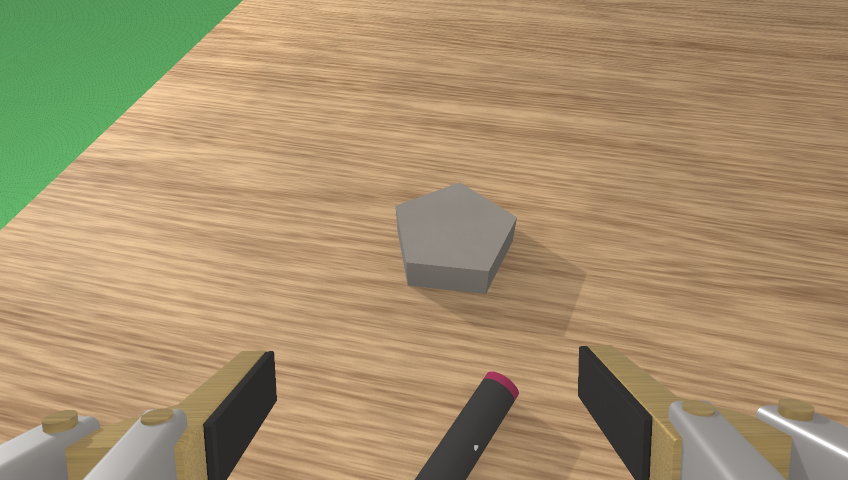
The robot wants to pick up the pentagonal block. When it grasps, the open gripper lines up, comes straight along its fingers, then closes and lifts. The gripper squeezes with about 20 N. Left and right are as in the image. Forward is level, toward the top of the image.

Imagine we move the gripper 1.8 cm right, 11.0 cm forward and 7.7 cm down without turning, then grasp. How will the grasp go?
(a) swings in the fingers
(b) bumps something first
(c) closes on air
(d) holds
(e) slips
c

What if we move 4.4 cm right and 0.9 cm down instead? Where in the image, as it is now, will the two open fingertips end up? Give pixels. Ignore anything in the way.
(467, 392) and (753, 388)

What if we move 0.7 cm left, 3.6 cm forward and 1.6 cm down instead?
(289, 288) and (520, 284)

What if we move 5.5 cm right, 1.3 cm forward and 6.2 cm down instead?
(490, 426) and (696, 423)

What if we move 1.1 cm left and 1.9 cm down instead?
(251, 413) and (520, 408)
